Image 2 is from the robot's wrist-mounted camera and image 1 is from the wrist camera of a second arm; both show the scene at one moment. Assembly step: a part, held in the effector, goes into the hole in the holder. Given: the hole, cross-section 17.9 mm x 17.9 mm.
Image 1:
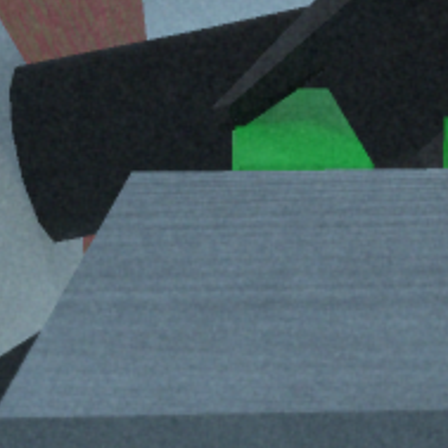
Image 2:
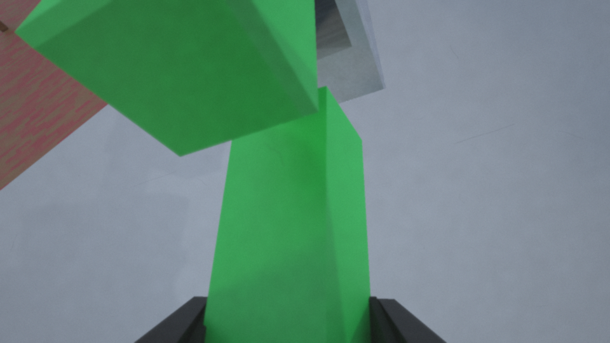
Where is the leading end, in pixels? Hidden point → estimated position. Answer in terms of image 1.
(306, 232)
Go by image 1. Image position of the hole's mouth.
(352, 275)
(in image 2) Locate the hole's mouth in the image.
(298, 28)
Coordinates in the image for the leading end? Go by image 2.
(302, 122)
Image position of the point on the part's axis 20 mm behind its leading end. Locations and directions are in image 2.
(298, 225)
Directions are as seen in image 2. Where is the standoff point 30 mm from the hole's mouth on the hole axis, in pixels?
(296, 139)
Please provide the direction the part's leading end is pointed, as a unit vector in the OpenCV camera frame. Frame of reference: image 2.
[0.03, -0.90, 0.43]
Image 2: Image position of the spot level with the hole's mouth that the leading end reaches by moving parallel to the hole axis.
(302, 54)
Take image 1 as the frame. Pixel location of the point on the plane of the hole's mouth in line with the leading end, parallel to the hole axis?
(299, 291)
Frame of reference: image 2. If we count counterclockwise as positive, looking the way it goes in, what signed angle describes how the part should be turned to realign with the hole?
-2.4°
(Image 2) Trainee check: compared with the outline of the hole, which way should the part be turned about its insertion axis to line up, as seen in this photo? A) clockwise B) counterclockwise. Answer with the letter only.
A
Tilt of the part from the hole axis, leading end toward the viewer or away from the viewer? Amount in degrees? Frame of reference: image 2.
8.0 degrees toward
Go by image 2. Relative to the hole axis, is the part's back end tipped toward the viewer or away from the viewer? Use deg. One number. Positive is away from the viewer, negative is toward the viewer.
8.0
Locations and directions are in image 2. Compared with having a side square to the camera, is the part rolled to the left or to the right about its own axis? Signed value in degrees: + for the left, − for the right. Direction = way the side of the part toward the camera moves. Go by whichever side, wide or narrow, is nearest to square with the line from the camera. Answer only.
28.9
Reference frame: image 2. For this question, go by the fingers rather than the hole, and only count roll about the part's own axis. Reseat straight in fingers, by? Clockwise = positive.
+28.9°
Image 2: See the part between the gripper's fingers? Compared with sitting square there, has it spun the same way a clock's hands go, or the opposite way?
It has spun the opposite way to a clock's hands, by 28.9°.
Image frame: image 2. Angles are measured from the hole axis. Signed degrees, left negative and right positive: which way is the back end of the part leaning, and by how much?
-1.9°
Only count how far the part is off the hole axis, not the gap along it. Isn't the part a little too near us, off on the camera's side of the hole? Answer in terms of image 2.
No
